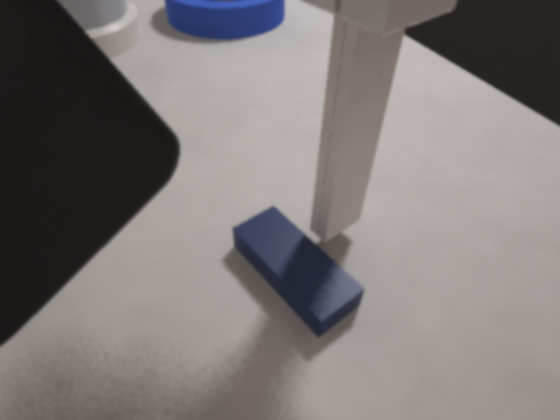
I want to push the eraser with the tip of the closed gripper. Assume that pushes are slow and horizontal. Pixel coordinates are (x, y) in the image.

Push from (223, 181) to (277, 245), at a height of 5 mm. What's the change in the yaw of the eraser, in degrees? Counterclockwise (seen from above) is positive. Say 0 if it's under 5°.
0
